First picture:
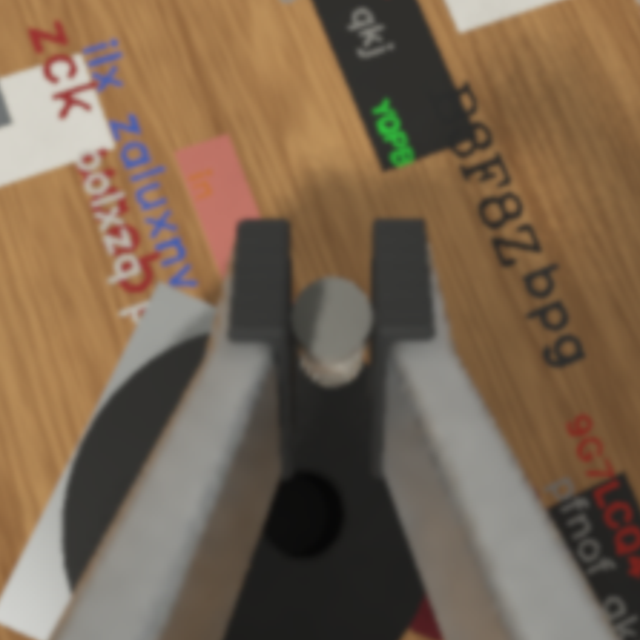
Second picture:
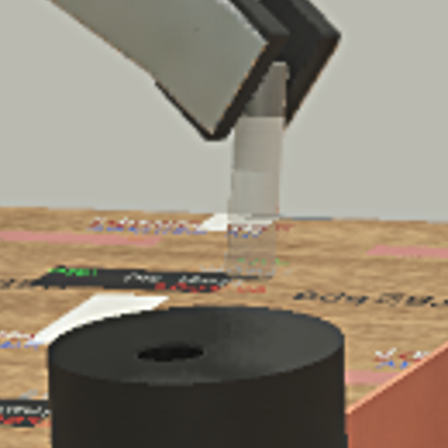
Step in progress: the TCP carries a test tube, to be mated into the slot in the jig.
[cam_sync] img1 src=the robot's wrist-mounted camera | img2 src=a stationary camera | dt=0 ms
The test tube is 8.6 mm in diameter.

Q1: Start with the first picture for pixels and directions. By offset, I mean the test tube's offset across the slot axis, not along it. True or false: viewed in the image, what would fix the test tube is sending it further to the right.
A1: False
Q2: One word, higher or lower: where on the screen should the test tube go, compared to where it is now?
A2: lower
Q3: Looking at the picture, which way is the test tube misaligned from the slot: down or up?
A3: Up
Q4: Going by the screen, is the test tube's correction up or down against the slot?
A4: The correction is down on the screen.
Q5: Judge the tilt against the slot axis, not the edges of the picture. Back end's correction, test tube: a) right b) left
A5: a
